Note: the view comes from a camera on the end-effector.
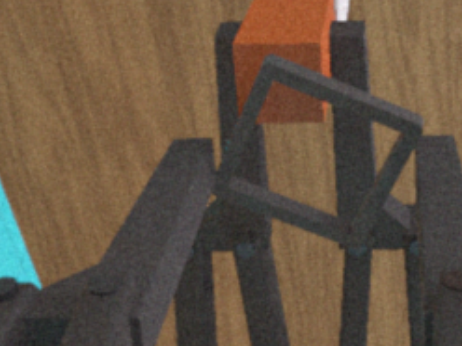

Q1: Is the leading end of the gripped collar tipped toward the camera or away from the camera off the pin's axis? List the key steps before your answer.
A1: If it were straight, the gripped collar would be seen about 27° from end-on
It's seen about 33° from end-on
Its back end leans 33 - 27 = 6° away from the camera, so its leading end points toward the camera
Final answer: Toward
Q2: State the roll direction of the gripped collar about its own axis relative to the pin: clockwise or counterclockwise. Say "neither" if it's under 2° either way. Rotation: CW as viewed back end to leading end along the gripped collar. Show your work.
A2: Across its leading end, its midline runs from [238, 118] to [391, 179]
Matched to the pin, that would run from [234, 148] to [399, 151]
So it's rolled about 25° clockwise
Final answer: Clockwise
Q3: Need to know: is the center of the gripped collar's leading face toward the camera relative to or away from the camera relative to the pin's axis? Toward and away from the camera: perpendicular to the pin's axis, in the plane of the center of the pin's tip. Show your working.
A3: Leading end at [316, 149], pin at [279, 84]
Gap along the axis ≈ 5.4 mm
Pushed straight on, it lands at [318, 138]
Its miss has a component of 44.4 px away from the camera
Scale that way ≈ 4.42 px/mm
Offset = 44.4 / 4.42 = 10.0 mm
Final answer: Away
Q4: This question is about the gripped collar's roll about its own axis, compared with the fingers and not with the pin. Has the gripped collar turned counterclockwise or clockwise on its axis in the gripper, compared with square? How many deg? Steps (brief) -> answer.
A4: Across its leading end, its midline runs from [238, 118] to [391, 179]
Square in the fingers, that would run from [234, 148] to [399, 151]
So it's rolled about 25° clockwise
Final answer: Clockwise, 25°
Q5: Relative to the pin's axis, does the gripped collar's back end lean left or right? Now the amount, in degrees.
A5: Left, 2°
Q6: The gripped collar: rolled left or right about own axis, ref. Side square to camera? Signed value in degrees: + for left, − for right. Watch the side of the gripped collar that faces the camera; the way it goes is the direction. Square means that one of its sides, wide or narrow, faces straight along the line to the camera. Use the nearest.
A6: -11
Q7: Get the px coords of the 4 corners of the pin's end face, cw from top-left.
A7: [232, 44], [320, 42], [324, 122], [239, 123]
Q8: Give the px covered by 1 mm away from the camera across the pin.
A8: 4.5
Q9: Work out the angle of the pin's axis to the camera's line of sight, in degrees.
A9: 23°
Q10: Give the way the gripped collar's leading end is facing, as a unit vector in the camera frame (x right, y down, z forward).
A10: [0.05, -0.49, 0.87]
